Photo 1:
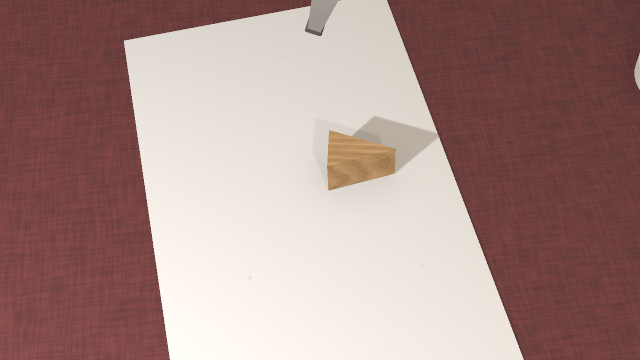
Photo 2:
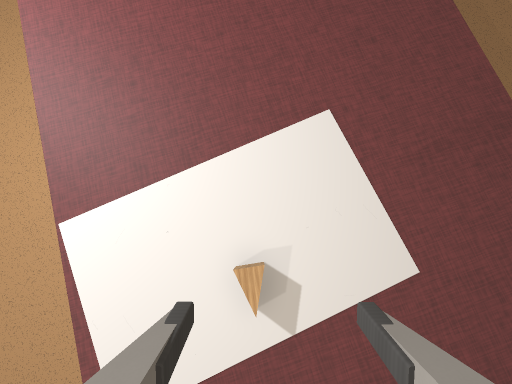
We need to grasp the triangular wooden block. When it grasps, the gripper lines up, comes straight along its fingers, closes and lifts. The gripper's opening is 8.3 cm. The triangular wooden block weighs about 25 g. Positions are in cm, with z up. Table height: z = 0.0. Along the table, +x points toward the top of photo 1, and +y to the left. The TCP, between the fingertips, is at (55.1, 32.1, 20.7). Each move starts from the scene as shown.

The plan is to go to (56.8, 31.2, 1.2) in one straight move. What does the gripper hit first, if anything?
The triangular wooden block

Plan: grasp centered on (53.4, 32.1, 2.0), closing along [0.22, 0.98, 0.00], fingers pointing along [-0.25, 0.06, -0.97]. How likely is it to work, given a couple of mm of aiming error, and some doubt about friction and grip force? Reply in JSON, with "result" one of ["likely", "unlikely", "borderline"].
{"result": "unlikely"}

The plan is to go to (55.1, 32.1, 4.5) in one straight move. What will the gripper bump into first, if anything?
Nothing

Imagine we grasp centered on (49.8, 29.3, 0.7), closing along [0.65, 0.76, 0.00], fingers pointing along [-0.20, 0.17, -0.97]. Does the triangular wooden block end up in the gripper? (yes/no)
no

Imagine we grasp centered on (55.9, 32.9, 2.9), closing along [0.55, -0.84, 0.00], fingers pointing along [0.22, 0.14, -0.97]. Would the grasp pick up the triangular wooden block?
No.

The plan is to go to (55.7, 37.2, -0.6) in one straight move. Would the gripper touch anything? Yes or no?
Yes

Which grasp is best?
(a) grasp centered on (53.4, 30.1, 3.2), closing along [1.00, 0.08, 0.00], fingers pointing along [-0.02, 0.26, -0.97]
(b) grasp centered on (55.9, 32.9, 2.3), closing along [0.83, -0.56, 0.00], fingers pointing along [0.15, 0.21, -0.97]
(a)

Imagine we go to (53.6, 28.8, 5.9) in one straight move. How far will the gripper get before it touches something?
All the way

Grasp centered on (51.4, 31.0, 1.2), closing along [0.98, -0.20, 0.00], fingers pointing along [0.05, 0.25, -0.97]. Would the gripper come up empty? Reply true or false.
false

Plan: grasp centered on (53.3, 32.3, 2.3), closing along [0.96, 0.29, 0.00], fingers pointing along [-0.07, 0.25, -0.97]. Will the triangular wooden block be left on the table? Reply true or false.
false

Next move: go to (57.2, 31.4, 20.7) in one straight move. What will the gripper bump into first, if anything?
Nothing

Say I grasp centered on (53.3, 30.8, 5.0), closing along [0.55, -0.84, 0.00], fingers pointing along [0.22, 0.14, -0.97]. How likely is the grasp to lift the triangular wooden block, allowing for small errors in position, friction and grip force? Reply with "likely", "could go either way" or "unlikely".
unlikely
